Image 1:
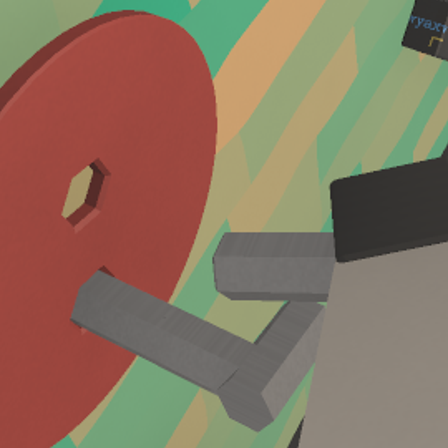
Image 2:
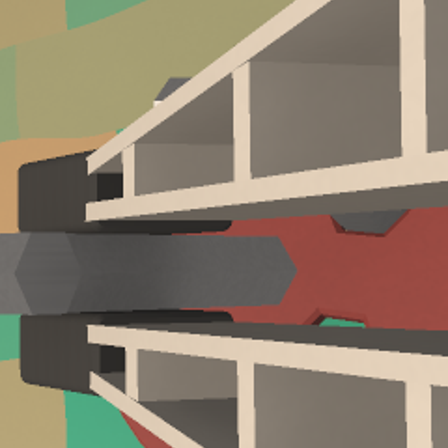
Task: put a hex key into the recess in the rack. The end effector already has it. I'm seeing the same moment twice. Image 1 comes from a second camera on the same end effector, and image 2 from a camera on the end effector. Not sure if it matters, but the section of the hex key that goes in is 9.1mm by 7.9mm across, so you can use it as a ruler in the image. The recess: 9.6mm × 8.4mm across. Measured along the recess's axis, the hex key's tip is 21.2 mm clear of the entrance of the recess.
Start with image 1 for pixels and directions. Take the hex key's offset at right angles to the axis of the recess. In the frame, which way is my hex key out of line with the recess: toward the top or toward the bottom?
bottom
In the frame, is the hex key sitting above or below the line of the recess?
Below
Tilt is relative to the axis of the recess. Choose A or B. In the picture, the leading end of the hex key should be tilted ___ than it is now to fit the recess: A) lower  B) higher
B
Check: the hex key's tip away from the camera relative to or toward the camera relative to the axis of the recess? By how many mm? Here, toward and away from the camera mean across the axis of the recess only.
away, 4.1 mm
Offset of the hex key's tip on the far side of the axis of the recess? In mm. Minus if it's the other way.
4.1
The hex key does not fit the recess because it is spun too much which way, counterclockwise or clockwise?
counterclockwise
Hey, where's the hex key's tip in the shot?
(224,266)
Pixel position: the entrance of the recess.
(86,195)
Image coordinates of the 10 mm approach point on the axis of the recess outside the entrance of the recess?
(146,222)
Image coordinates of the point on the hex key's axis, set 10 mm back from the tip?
(294,266)
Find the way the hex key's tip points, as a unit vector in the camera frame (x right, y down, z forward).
[-0.92, 0.07, 0.38]
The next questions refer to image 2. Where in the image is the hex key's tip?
(263,270)
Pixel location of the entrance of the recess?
(332,347)
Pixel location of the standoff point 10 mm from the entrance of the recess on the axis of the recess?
(305,328)
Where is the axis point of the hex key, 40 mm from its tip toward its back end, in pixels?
(11,273)
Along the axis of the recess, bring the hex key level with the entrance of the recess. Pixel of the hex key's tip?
(323,315)
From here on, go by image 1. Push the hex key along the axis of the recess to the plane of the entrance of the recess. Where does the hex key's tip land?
(96,209)
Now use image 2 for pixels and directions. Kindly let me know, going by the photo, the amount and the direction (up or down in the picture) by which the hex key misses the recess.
Up, 4.3 mm
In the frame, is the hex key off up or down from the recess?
up
